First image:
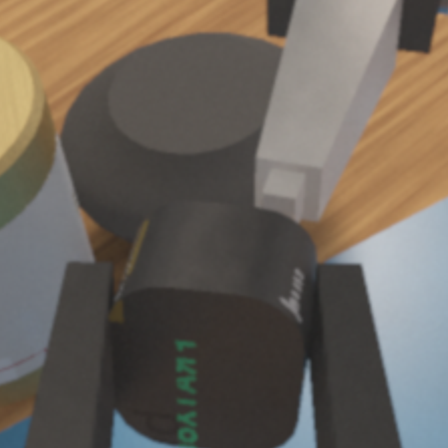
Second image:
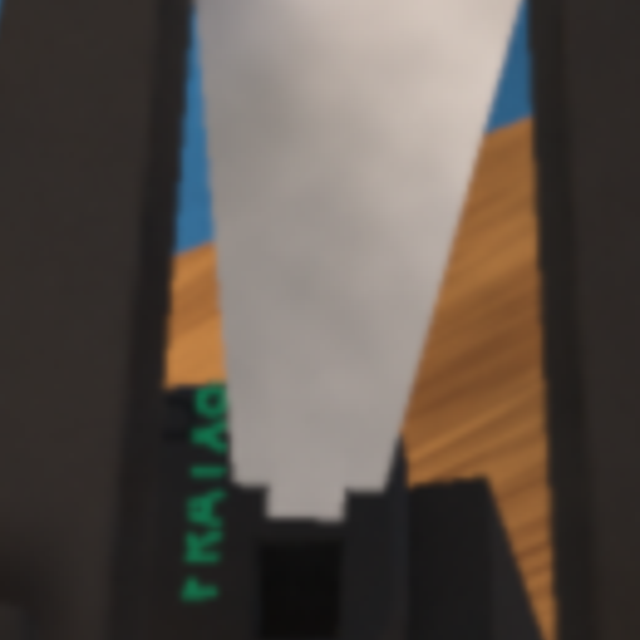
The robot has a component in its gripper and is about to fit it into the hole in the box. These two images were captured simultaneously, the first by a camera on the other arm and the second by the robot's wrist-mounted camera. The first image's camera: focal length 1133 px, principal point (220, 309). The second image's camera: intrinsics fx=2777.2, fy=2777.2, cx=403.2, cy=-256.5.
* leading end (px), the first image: (278, 214)
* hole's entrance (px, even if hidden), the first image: (260, 257)
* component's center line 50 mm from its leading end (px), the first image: (351, 16)
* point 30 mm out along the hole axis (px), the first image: (289, 119)
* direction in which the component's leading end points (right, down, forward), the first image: [-0.26, 0.67, -0.70]
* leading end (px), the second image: (305, 475)
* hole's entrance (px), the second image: (296, 588)
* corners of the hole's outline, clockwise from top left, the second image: (256, 541), (340, 539), (338, 637), (252, 638)
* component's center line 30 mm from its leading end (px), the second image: (337, 129)
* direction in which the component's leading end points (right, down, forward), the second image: [-0.08, 0.76, 0.64]
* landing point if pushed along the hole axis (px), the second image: (313, 575)
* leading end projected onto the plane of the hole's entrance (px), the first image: (268, 263)
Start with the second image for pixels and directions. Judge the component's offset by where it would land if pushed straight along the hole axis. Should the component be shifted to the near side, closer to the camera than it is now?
Yes
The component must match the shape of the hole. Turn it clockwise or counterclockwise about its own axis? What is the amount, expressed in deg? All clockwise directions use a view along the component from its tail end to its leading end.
0°
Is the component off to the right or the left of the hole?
It's off to the right.
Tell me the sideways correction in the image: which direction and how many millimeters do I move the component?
Left, 1.1 mm
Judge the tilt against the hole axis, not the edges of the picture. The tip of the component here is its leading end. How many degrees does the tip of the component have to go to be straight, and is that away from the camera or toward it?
3°, toward the camera
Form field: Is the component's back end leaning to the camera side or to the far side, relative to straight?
The back end leans 3° to the camera side.
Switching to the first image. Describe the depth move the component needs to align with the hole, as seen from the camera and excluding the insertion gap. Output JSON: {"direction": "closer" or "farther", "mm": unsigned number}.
{"direction": "closer", "mm": 0.7}
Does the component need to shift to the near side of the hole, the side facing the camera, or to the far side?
near
